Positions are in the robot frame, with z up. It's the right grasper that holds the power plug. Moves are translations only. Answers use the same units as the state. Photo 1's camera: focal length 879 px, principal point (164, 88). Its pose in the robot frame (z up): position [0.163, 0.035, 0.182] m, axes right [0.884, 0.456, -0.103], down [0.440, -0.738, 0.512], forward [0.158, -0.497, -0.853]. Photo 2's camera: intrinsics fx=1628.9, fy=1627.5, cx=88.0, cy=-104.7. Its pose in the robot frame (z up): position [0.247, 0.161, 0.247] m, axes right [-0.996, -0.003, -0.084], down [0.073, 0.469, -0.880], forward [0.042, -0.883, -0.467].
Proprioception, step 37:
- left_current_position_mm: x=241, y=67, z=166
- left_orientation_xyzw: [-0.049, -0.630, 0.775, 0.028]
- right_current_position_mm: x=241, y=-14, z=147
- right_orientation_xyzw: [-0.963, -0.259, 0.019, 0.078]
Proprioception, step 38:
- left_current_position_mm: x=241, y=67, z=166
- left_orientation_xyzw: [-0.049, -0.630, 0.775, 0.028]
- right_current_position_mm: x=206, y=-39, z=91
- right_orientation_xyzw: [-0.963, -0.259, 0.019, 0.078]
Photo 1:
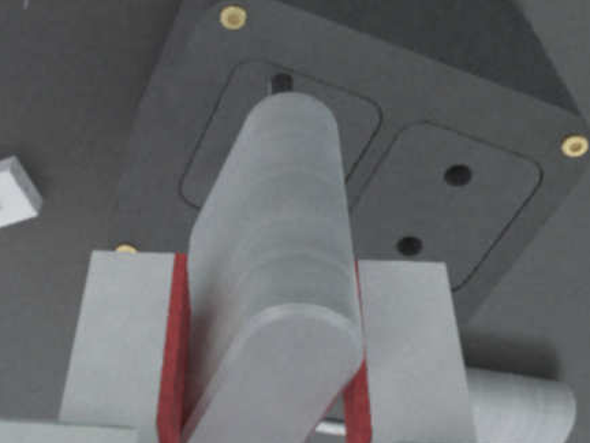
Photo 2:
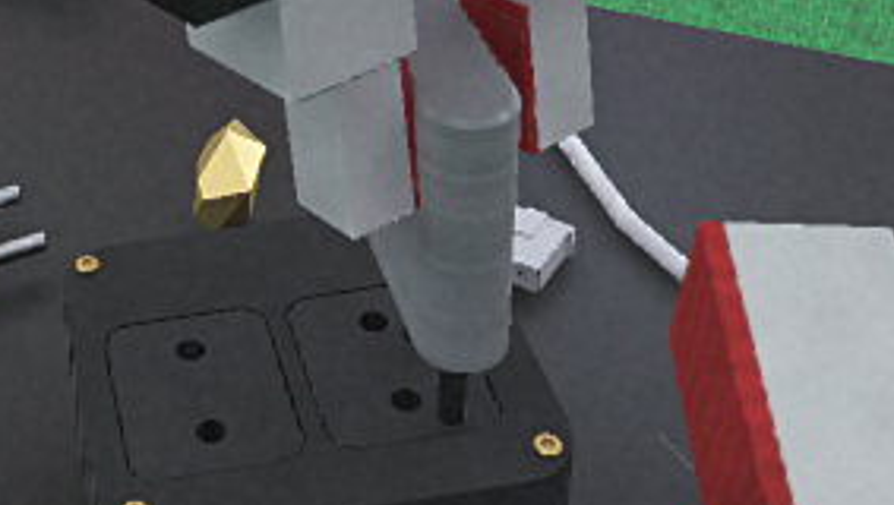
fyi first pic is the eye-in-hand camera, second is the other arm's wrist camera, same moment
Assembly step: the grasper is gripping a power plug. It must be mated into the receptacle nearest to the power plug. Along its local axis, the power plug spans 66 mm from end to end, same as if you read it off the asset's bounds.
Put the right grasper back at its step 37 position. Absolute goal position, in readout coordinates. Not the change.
x=241, y=-14, z=147
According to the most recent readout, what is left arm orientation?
[-0.049, -0.630, 0.775, 0.028]
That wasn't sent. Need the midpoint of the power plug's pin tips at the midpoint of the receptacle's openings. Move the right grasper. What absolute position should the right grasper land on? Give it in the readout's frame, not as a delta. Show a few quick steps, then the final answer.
Now at x=206, y=-39, z=91
Move by x=6, y=-5, z=-1
x: 206 + 6 = 212
y: -39 - 5 = -44
z: 91 - 1 = 90
So: x=212, y=-44, z=90
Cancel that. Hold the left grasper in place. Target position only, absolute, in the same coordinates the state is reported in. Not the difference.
x=241, y=67, z=166
